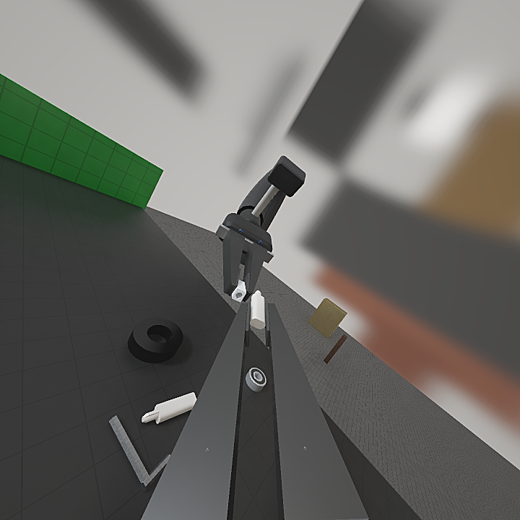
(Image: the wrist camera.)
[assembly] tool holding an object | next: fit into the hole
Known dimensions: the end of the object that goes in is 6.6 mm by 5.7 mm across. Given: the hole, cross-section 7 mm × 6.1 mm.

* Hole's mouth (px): (239, 295)
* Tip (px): (258, 291)
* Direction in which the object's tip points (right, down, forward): [-0.02, -0.41, 0.91]
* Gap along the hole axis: 0.8 mm
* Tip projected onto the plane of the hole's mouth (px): (257, 291)
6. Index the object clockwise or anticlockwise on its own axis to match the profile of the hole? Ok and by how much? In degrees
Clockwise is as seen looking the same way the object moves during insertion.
Can't tell exactly from this view: probably between 25.0° clockwise and 14.0° anticlockwise. I'd look again from closer, or from another side.
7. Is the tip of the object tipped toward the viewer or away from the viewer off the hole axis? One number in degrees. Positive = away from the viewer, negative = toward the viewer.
-5.9
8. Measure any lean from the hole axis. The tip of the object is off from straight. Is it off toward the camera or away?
toward
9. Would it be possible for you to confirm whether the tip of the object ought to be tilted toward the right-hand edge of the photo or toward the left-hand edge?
It ought to be tilted toward the left-hand edge.
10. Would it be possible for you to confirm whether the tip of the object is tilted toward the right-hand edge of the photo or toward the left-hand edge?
It is tilted toward the right-hand edge.
